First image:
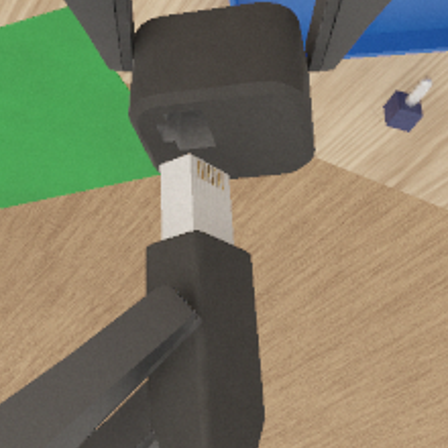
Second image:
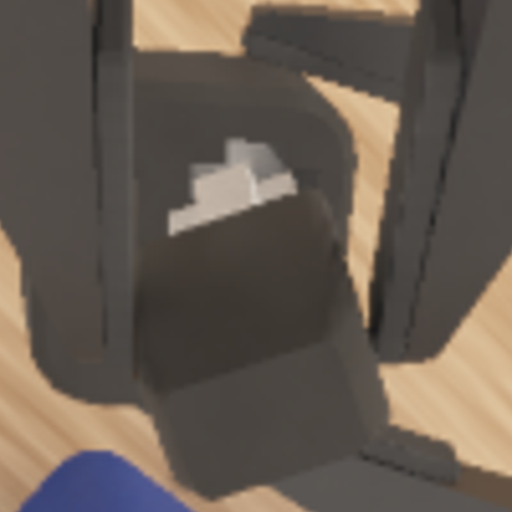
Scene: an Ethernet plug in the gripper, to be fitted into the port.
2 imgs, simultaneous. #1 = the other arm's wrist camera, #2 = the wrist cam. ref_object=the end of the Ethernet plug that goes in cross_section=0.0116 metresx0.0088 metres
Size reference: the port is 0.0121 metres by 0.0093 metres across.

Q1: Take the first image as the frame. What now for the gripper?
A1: Swing the Ethernet plug's tail end 4° left and 6° toward the camera, pivoting on its leading end. Roll it 24° clockwise, as seen from its tail end. Shift the Ethernet plug 1.0 mm left and 1.9 mm toward the camera. Then guide it straight in.
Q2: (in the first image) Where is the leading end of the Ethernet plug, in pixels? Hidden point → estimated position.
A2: [194, 168]
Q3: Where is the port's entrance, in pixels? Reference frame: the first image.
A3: [190, 130]
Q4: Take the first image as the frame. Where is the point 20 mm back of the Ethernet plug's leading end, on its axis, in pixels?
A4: [200, 277]
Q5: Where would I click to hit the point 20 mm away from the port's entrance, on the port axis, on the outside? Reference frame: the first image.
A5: [187, 230]
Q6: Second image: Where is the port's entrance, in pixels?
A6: [252, 203]
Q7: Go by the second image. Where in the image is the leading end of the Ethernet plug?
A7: [240, 225]
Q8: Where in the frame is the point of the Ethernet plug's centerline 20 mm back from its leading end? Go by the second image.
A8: [249, 294]
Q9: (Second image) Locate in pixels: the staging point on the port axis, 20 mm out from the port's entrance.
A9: [288, 259]
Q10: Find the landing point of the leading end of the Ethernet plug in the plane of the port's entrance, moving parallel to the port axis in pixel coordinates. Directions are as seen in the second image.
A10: [229, 207]
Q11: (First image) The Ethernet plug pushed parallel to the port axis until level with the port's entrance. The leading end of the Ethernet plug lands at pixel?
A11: [195, 136]
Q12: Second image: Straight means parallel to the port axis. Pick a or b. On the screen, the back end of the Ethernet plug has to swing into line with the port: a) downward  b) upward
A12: b
